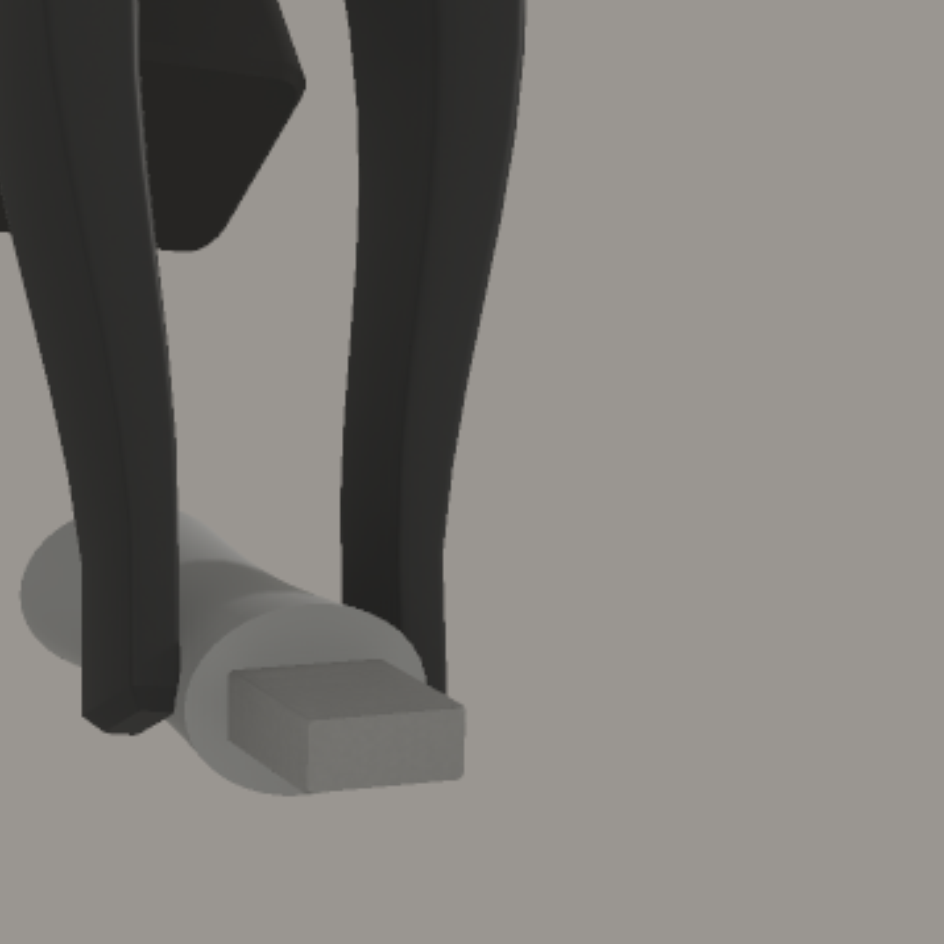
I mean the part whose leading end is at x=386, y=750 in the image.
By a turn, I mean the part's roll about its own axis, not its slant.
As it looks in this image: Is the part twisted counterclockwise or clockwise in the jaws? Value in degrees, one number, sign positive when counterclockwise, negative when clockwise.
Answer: 8

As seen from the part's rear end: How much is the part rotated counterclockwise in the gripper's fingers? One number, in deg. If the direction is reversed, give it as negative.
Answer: -8

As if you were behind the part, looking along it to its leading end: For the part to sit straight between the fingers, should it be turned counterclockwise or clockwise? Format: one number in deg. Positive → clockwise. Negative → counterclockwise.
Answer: -8

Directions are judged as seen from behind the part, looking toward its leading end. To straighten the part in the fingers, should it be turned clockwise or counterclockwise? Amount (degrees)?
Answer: counterclockwise, 8°
